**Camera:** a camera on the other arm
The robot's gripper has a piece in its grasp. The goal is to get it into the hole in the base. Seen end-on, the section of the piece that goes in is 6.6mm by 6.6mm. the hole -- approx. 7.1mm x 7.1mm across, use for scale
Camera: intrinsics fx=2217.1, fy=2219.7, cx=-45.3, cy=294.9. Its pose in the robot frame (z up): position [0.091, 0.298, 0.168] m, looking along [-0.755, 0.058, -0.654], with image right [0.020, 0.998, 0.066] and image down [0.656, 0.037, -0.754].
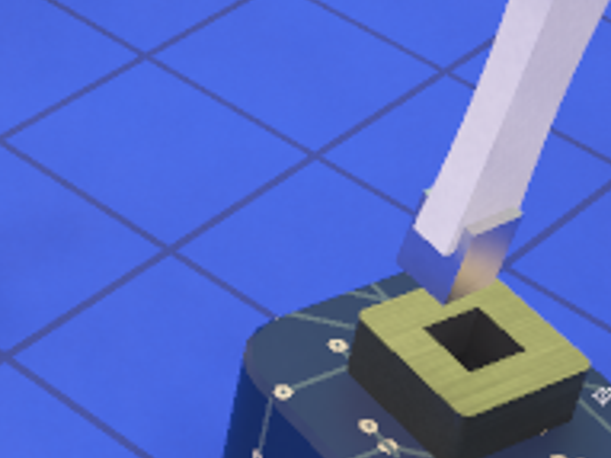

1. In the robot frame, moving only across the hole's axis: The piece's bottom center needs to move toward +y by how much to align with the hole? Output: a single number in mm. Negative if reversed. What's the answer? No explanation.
4.9

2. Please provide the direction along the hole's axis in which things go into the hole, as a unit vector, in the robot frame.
[0.00, 0.00, -1.00]

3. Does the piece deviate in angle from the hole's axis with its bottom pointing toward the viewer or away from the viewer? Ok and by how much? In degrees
1 degree away

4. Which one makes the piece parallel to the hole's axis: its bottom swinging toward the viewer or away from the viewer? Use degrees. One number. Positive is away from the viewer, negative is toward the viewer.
-1

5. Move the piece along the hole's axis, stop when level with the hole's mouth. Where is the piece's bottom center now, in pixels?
(424, 342)

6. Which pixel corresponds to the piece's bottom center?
(443, 274)

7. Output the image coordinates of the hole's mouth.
(474, 339)

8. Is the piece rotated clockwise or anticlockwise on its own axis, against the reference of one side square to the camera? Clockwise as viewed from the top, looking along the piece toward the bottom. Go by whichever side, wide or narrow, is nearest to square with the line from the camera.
clockwise

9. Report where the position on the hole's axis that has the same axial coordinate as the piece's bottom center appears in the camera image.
(494, 271)

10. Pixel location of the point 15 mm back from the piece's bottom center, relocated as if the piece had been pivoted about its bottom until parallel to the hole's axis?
(478, 145)

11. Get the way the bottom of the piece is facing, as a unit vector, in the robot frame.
[-0.05, -0.09, -0.99]

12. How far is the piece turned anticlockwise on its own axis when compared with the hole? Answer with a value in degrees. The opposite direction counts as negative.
5

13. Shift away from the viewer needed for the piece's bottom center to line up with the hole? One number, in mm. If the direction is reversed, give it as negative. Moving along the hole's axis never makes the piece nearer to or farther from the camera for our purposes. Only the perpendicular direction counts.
2.4

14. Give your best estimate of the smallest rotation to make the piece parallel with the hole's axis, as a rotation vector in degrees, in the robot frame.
[5, -3, 0]
